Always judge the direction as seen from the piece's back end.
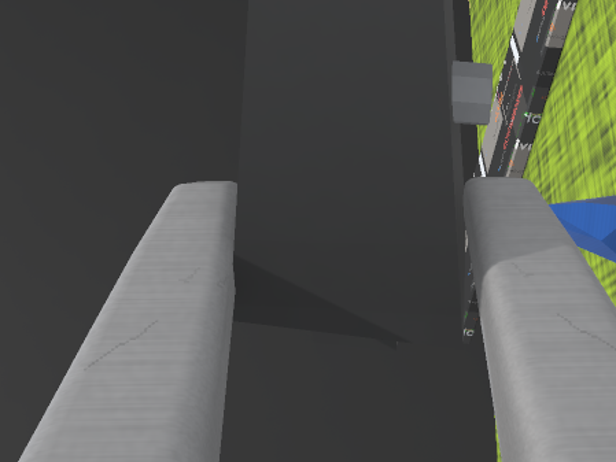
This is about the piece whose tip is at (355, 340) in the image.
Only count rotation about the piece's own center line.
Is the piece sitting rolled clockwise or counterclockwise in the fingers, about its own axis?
clockwise
